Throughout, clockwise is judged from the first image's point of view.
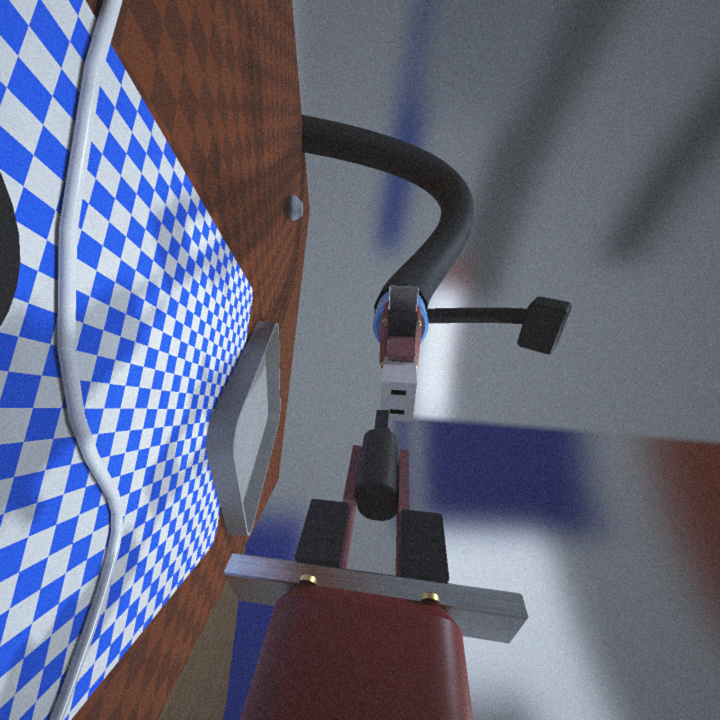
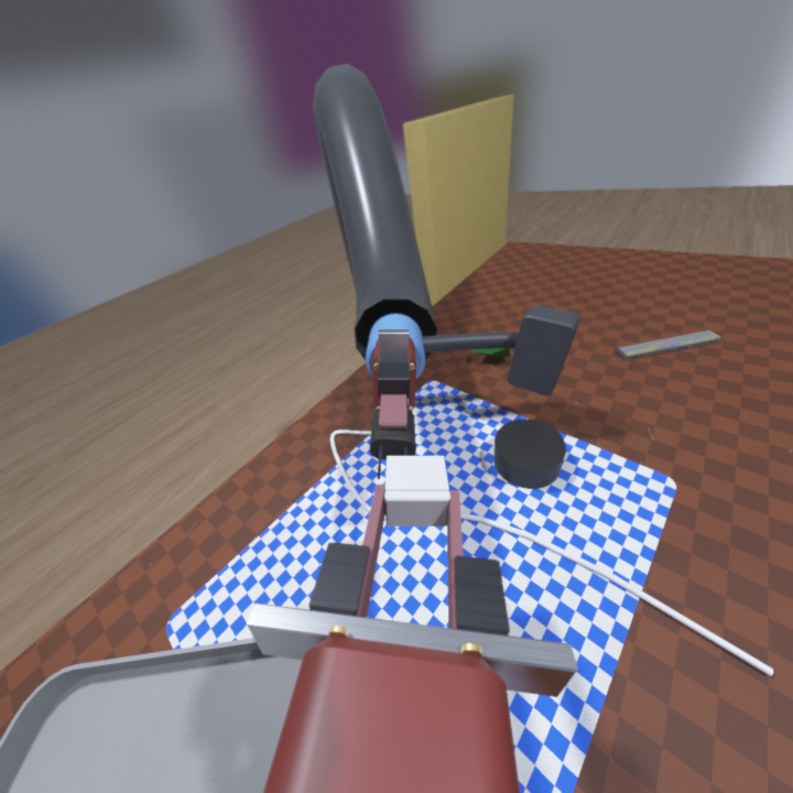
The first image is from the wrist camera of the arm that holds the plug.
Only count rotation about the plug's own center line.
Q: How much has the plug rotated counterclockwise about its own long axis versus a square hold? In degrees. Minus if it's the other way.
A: +5
